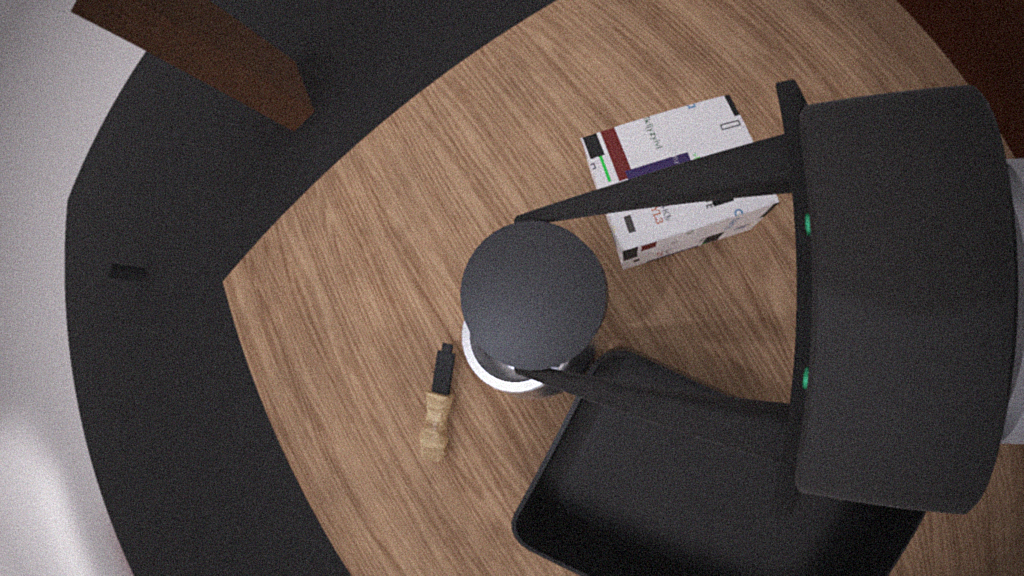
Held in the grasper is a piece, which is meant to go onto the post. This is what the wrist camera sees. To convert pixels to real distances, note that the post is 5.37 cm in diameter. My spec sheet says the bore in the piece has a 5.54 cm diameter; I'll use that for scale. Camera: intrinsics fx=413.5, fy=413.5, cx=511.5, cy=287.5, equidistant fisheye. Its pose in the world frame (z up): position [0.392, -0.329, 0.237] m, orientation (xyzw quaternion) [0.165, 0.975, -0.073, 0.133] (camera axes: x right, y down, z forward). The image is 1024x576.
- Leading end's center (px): (542, 294)
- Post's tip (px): (513, 336)
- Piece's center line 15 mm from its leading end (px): (534, 295)
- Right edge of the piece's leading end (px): (608, 292)
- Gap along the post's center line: 5 mm
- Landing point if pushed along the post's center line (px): (544, 295)
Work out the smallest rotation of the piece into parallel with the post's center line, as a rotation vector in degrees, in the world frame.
[5, -2, 0]
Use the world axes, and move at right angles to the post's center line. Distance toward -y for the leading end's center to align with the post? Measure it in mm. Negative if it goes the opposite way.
-13
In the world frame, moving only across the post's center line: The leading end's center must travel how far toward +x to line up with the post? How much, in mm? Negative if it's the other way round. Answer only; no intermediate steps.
+20
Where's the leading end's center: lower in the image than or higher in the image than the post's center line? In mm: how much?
Higher, 18 mm
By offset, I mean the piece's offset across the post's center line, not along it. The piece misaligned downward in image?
No
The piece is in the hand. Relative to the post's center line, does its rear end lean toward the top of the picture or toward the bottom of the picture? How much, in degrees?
Down, 6°
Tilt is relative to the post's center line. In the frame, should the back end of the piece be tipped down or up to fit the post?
up
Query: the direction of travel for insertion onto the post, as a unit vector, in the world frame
[0.00, 0.00, -1.00]
